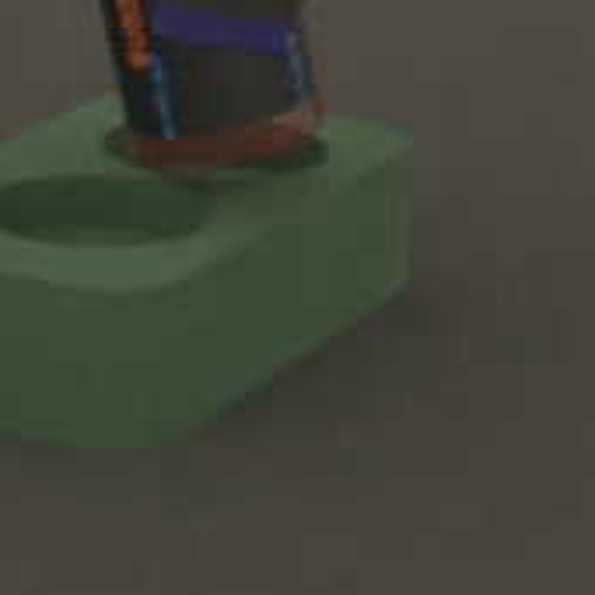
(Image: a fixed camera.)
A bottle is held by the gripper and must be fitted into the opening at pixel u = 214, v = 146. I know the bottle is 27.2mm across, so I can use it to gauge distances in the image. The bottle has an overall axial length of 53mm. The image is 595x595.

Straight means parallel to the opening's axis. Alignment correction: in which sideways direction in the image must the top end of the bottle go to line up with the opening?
Right

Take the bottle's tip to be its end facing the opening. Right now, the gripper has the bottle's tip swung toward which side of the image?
Right

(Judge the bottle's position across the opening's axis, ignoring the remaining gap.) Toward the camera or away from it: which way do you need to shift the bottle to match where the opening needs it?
Away

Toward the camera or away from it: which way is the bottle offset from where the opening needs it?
Toward

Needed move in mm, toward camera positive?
-20.7 mm

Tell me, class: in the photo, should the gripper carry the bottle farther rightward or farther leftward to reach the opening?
It should carry it farther leftward.
